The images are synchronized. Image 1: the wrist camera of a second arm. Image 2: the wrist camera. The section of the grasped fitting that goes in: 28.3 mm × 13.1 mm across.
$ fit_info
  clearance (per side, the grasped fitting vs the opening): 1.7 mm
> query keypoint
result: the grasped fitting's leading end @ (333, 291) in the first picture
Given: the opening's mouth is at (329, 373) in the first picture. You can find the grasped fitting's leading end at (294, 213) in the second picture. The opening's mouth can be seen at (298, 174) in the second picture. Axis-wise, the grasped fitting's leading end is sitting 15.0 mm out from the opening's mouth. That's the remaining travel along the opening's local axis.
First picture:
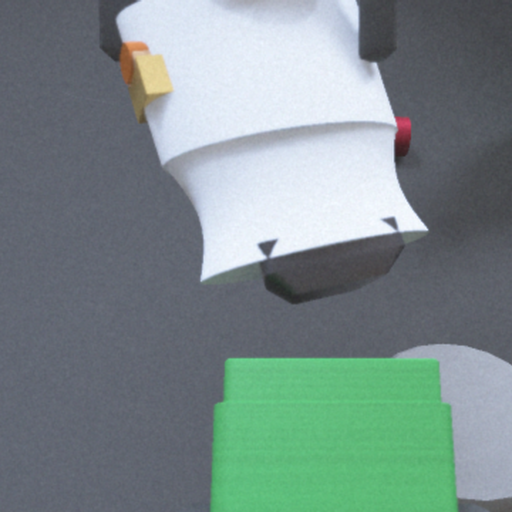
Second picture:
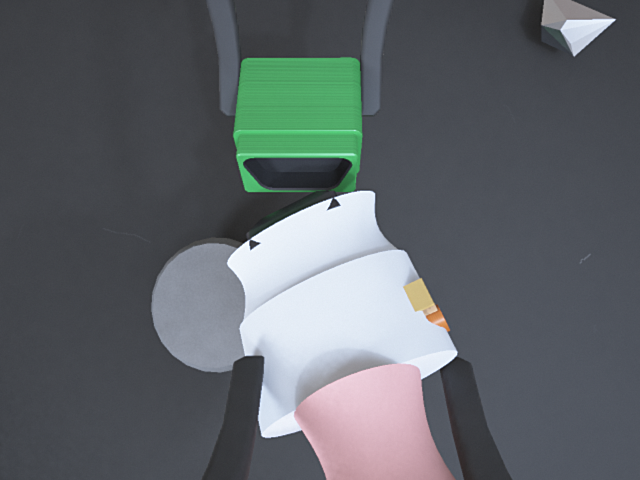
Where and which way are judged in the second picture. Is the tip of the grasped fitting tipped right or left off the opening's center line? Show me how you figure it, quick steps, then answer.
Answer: Tip at (294, 213)
50 mm back along its center line: (348, 368)
If it were straight, that would be at (287, 387)
The difference has a component of 58.4 px right
At about 4.12 px/mm, that's 58.4 / 4.12 = 14.2 mm
Its tail end leans asin(14.2 / 50) = 16° that way, so its tip points left
So: left
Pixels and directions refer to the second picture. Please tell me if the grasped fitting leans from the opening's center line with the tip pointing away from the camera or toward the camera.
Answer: away
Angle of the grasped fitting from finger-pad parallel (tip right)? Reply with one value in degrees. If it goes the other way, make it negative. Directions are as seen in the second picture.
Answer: -17
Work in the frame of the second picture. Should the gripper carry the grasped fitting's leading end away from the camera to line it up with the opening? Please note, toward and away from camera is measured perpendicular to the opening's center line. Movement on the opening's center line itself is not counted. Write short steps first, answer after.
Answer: The second picture: tip at (294, 213), opening at (298, 174)
The first picture: tip at (333, 291), opening at (329, 373)
Let g be the gap along the axis, d the offset away from the second picture's camera, and s the offset to the right in the second picture
s ≈ -0.9 mm
In the second picture it looks 11.2 mm out along the axis: 0.83 g + 0.56 d = 11.2
In the first picture it looks 15.0 mm out along the axis: 0.97 g - 0.26 d - 0.01 s = 15.0
Solving: g = 14.9 mm, d = -2.1 mm
So: yes
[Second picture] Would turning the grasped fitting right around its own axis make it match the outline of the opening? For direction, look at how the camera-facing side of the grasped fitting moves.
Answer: yes
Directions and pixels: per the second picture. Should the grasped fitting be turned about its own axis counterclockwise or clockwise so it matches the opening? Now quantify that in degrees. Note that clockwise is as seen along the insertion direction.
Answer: 20° clockwise
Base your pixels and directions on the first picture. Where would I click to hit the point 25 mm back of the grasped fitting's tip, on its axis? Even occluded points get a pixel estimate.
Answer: (292, 165)
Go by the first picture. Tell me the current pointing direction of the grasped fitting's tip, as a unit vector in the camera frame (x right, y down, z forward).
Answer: [0.30, 0.95, -0.12]
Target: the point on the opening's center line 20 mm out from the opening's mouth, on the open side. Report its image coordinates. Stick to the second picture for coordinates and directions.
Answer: (296, 231)
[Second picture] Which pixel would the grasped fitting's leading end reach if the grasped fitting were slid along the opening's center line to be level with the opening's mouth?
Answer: (295, 170)
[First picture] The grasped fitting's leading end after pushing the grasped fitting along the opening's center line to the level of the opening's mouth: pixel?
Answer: (334, 370)
